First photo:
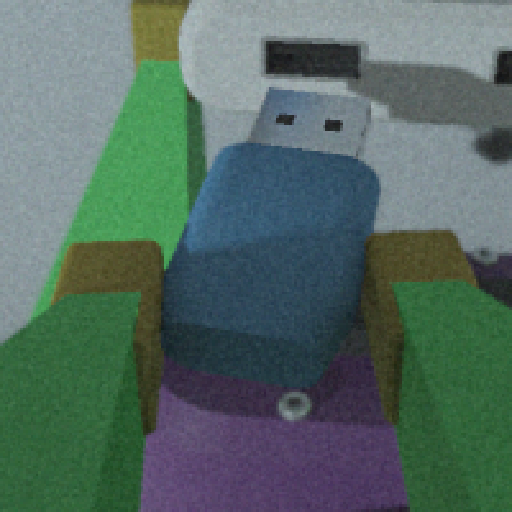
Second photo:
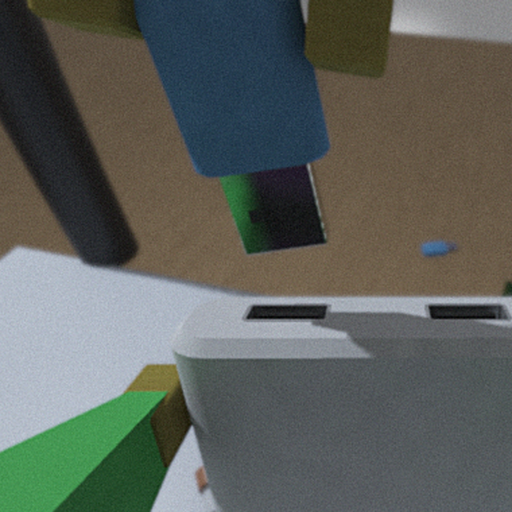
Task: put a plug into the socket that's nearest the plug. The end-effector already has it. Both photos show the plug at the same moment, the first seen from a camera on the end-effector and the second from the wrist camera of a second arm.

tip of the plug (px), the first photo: (319, 107)
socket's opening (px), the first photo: (313, 59)
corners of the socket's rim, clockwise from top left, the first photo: (264, 40), (363, 44), (360, 78), (264, 74)
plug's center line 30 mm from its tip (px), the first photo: (254, 309)
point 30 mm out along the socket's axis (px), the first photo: (297, 204)
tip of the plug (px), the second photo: (288, 243)
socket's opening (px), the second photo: (287, 312)
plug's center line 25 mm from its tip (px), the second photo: (231, 48)
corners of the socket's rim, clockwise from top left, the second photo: (252, 305), (327, 305), (324, 319), (245, 319)
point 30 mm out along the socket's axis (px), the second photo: (263, 104)
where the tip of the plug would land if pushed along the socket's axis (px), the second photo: (296, 312)
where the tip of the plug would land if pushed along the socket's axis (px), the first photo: (323, 60)
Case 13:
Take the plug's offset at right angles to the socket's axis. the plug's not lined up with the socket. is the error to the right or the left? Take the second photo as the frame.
to the right
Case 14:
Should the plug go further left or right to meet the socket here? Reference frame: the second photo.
left
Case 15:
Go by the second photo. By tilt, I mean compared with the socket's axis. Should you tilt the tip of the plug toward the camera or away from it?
toward
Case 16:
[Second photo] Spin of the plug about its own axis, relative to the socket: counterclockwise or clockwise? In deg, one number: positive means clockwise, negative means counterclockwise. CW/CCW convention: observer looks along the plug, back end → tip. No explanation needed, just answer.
-1
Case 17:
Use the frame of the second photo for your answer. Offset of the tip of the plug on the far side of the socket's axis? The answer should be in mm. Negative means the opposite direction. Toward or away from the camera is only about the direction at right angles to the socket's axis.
-0.3
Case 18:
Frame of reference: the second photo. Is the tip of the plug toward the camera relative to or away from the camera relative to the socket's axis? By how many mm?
toward, 0.3 mm
